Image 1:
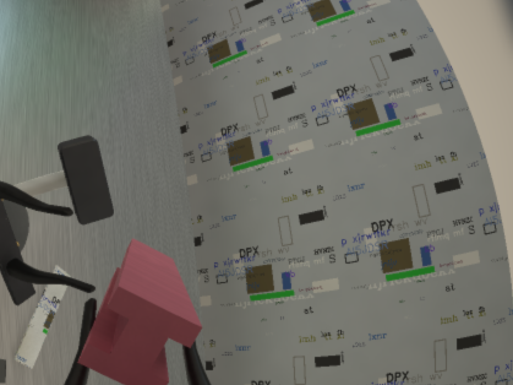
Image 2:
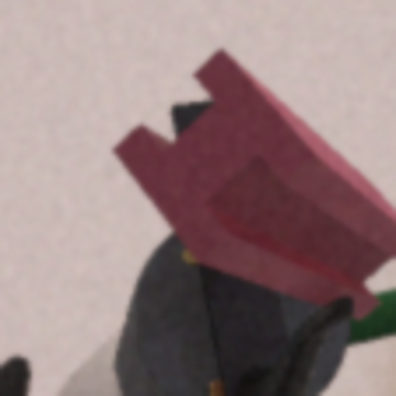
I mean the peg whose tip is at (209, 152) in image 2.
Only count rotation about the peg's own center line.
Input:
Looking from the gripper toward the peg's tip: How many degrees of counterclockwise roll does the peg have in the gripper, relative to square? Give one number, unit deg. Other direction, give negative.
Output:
-27
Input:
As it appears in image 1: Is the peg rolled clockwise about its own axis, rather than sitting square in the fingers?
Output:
Yes
